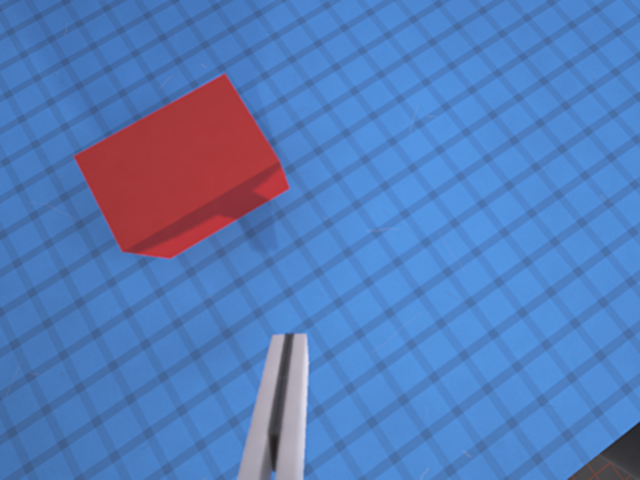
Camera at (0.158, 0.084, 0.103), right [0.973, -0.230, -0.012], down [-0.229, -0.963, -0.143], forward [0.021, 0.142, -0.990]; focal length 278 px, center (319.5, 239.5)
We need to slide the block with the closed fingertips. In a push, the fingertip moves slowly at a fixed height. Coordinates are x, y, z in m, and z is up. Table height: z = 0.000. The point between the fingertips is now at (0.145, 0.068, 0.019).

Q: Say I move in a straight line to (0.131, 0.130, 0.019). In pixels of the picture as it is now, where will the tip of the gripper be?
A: (205, 160)

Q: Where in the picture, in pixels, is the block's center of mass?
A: (195, 174)

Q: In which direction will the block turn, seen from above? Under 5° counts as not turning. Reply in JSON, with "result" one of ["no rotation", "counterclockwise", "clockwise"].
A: {"result": "counterclockwise"}

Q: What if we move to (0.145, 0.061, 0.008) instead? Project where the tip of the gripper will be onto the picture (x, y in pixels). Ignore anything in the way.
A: (299, 362)

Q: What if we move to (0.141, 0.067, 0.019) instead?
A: (279, 353)

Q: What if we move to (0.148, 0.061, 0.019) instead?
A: (308, 370)

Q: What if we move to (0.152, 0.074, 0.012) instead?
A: (311, 318)
